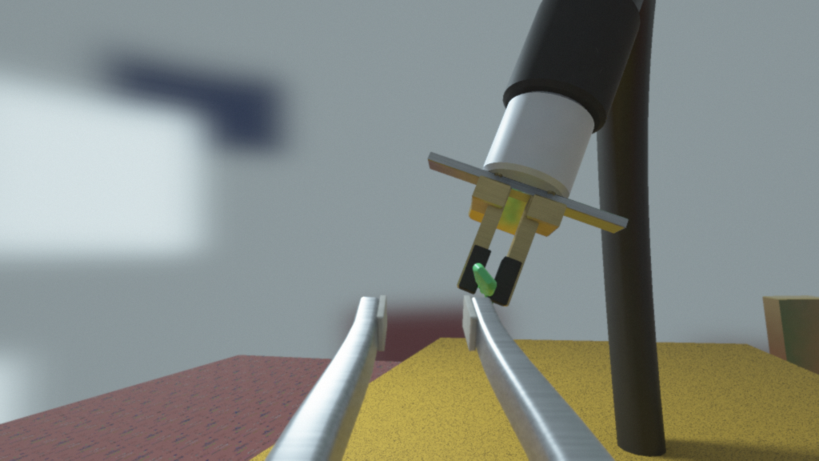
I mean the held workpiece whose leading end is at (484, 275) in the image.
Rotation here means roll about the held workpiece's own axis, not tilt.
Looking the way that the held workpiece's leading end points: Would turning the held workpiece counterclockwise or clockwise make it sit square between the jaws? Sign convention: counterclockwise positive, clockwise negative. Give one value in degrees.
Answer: -30
